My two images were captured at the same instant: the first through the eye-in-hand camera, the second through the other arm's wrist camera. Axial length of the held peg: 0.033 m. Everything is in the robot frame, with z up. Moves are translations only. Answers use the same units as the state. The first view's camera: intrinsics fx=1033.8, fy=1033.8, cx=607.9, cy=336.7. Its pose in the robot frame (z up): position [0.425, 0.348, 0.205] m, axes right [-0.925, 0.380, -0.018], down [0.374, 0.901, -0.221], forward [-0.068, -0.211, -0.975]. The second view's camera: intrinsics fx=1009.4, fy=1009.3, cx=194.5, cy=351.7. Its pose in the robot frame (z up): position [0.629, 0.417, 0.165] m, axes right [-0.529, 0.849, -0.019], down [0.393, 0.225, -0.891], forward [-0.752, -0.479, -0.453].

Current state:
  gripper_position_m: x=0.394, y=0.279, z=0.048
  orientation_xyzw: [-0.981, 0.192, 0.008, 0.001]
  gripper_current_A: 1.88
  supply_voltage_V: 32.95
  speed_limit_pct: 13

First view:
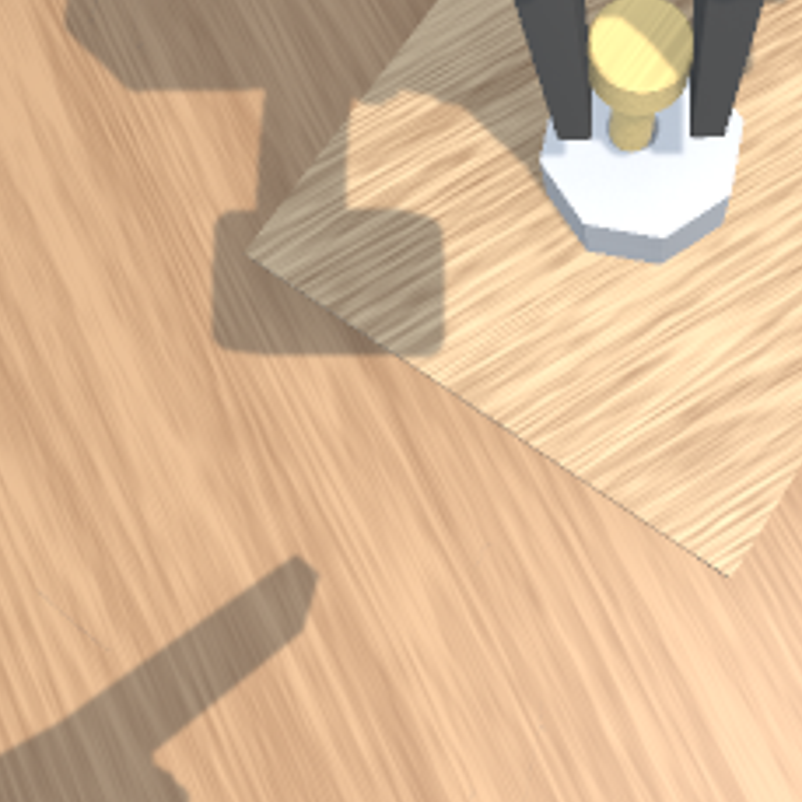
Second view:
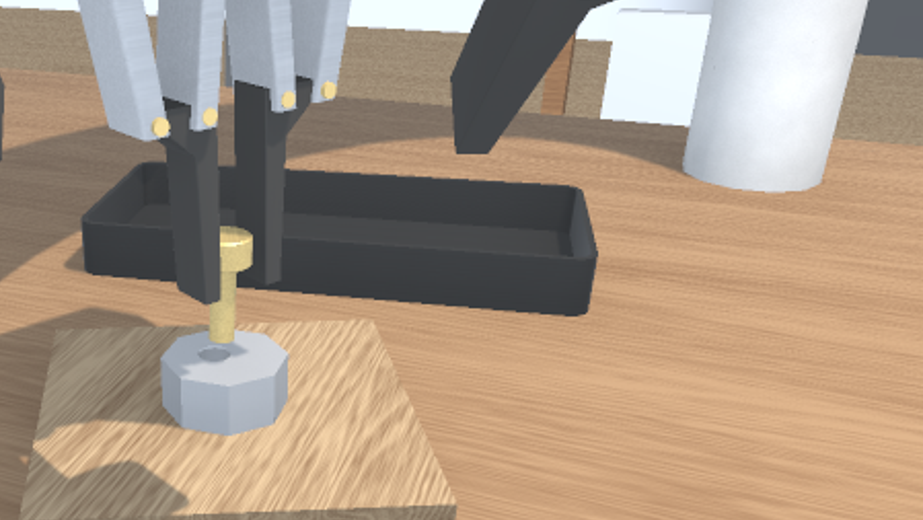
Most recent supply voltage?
32.95 V
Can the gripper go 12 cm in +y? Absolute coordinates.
x=0.394, y=0.399, z=0.048
